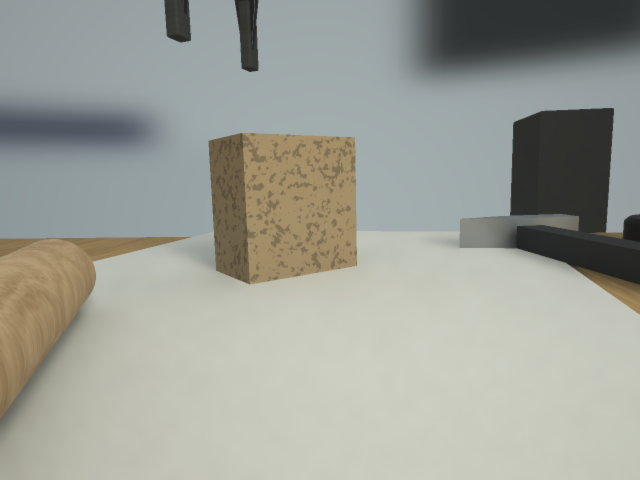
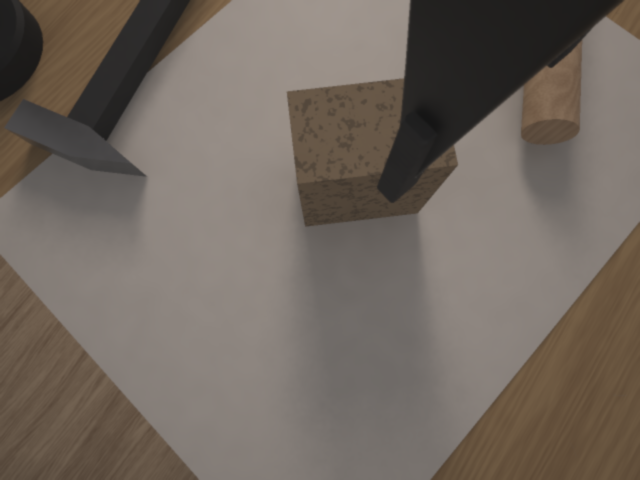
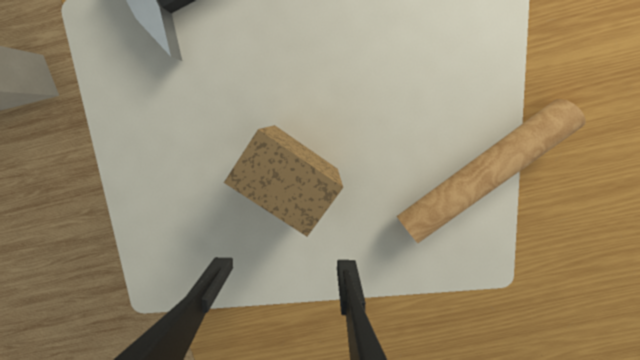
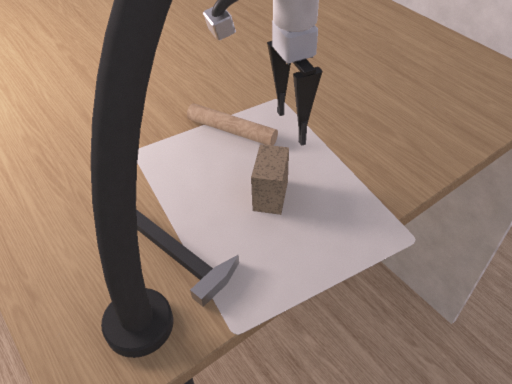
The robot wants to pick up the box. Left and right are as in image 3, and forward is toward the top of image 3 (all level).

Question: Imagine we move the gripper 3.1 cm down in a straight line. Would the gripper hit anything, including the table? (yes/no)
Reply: no
